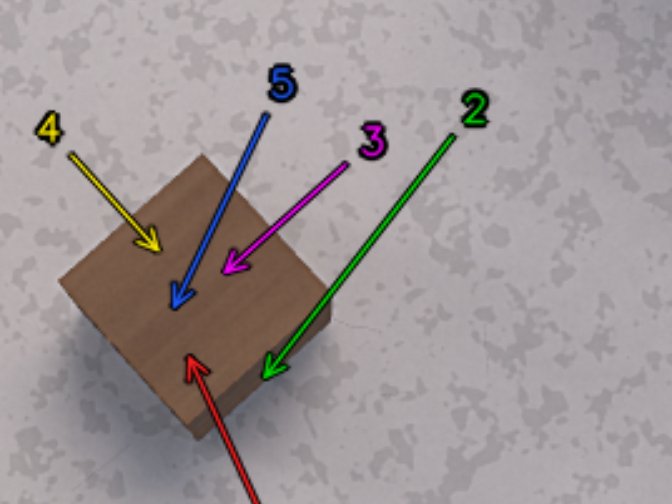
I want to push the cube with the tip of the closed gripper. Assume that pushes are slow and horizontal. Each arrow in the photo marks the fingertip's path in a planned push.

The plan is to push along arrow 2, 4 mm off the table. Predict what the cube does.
It slides, and turns clockwise by about 35° (seen from above).
